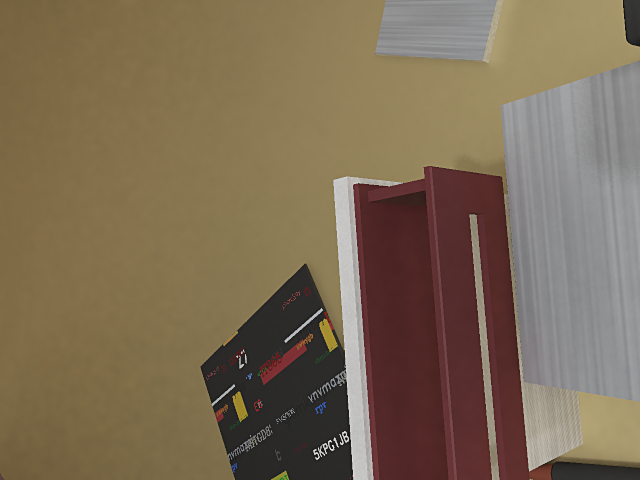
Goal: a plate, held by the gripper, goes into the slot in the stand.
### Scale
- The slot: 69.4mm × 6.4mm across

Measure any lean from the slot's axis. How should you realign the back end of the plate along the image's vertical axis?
Tilt it up

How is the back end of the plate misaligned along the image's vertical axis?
Tilted down

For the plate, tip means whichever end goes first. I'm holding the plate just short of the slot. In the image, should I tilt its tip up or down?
Down

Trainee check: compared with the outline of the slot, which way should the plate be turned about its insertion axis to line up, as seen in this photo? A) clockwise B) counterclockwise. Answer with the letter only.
A

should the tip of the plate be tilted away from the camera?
no

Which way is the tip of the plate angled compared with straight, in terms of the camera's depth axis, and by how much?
Away from the camera, 10°

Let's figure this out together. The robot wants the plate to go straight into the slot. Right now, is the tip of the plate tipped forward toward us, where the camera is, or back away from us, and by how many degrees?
Back away from us, 10 degrees.

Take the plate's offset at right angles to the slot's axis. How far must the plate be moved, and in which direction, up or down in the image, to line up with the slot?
26 mm down

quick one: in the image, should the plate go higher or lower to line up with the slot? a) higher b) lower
b

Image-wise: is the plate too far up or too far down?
Too far up
